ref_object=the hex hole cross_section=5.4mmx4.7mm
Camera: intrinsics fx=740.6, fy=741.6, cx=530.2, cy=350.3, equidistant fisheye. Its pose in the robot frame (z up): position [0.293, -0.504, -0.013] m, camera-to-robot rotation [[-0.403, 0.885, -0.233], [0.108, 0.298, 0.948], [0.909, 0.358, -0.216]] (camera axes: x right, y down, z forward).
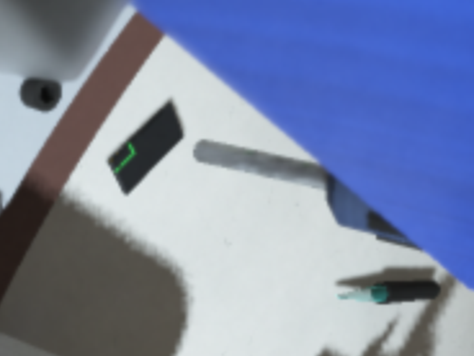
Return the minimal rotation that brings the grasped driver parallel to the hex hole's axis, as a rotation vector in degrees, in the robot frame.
[7, 8, 0]

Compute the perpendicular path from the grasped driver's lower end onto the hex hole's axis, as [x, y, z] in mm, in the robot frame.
[-1.8, -1.2, 0.0]

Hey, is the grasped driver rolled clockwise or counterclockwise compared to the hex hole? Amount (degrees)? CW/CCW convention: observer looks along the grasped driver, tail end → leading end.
Hard to tell from this view: probably between 6° clockwise and 36° counterclockwise. I'd look again from closer, or from another side.

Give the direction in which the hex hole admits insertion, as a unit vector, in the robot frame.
[0.00, 0.00, -1.00]

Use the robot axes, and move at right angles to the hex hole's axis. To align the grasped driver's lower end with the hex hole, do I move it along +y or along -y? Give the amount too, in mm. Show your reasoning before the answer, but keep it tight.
Move toward the bottom of the picture ≈ -2.1 mm, along [0.93, 0.35, 0.00]
Move to the far side ≈ -0.5 mm, along [-0.35, 0.93, 0.00]
y: -2.1 × 0.35 + -0.5 × 0.93 = -1.2 mm
Final answer: -y, 1.2 mm

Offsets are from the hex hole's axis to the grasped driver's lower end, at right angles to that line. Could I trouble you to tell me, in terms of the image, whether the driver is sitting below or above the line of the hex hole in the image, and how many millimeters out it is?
Below, 2.1 mm

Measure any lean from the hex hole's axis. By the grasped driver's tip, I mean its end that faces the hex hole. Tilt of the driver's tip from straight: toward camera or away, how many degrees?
Toward, 9°

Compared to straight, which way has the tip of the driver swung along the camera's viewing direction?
Toward the camera

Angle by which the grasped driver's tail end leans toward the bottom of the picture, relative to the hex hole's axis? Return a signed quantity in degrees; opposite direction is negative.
-5

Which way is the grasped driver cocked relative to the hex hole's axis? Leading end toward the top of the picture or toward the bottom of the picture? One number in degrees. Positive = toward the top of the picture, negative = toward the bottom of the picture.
-5

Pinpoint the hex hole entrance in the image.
(47, 93)

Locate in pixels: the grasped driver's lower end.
(198, 150)

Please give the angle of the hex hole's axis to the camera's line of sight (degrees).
36°

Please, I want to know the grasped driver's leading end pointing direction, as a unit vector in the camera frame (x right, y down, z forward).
[-0.96, -0.27, 0.07]

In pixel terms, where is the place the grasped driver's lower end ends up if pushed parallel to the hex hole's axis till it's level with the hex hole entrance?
(46, 102)

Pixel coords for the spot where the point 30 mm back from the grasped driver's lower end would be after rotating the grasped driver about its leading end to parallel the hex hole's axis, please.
(313, 188)
